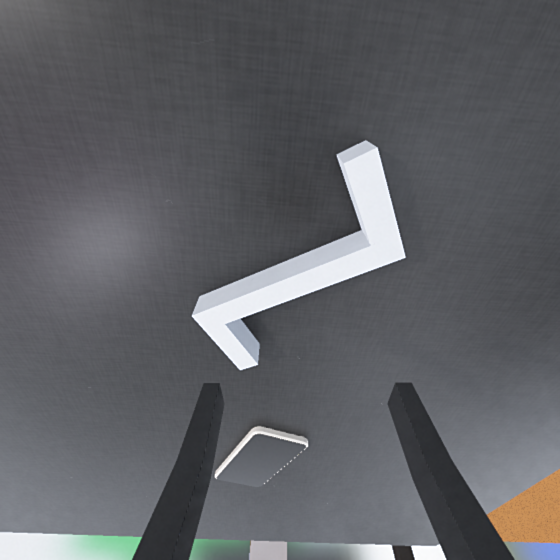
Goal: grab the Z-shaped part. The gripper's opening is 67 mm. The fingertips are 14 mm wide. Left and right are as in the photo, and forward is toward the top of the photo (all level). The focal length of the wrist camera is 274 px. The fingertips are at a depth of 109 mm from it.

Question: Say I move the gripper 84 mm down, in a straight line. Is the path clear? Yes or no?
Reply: No

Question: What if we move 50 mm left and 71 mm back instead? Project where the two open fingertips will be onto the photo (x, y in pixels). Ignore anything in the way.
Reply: [147, 468] and [269, 468]

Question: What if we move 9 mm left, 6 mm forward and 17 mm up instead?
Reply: [184, 428] and [384, 427]
